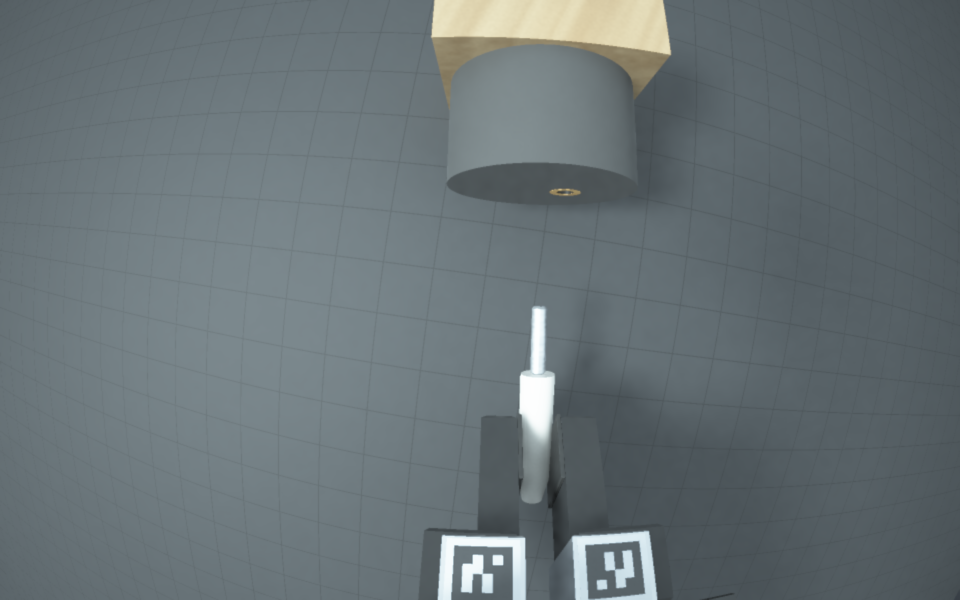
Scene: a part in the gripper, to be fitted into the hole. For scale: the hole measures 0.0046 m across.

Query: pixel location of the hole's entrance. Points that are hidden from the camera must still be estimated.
[565, 192]

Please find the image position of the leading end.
[539, 306]

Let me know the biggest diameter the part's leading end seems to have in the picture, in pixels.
11 px

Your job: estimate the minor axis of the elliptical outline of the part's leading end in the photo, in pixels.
1 px

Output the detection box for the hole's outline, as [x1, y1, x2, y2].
[556, 190, 573, 194]

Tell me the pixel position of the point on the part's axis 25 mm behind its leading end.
[536, 399]

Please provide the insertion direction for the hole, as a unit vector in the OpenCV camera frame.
[0.02, -1.00, -0.06]

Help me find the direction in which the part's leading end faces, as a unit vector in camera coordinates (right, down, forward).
[0.01, -1.00, -0.10]

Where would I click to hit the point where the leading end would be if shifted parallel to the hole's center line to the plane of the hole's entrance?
[542, 191]

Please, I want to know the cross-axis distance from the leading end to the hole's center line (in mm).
6.1 mm

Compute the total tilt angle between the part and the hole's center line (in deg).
2.3°
